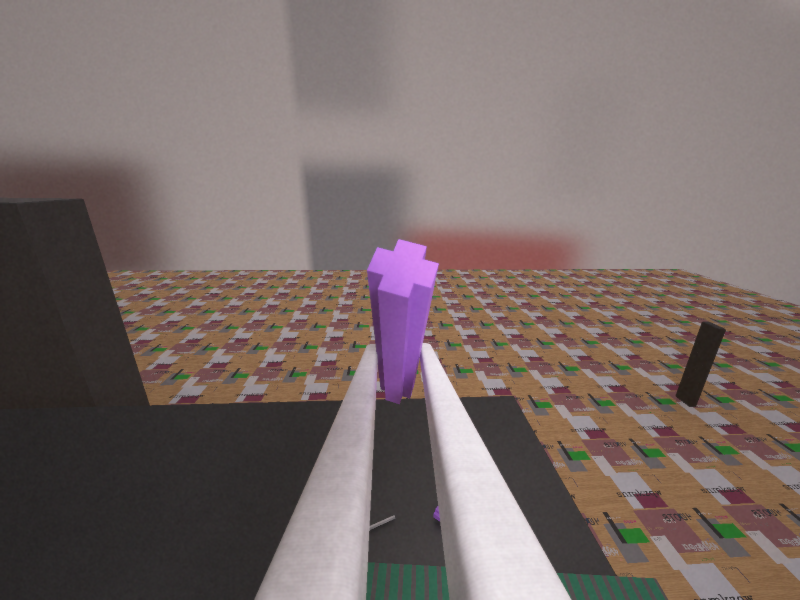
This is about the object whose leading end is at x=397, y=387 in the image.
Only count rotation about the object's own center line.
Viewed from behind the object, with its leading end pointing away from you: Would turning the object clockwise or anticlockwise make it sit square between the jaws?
anticlockwise
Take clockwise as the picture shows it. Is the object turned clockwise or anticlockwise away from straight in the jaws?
clockwise
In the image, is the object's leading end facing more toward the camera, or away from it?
away
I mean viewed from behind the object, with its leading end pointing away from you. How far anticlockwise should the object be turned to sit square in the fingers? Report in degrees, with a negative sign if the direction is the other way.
19
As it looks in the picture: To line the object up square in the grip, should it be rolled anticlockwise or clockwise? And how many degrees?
anticlockwise, 19°
